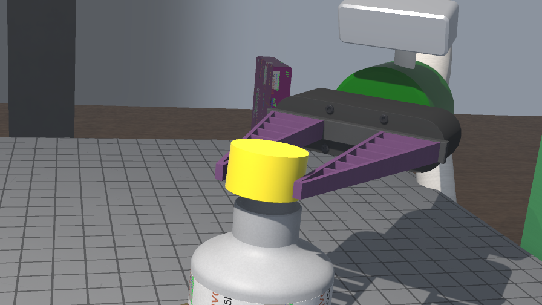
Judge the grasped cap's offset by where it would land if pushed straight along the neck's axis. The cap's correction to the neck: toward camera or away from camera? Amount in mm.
Away from camera, 3.2 mm.
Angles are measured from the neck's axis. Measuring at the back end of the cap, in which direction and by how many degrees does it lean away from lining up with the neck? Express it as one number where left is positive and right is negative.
-3°
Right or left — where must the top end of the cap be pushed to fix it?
It must be pushed to the left.
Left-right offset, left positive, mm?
2.6 mm
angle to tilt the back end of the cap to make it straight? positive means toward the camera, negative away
+4°
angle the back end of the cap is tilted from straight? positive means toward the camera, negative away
-4°
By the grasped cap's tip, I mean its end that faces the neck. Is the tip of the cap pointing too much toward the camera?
Yes
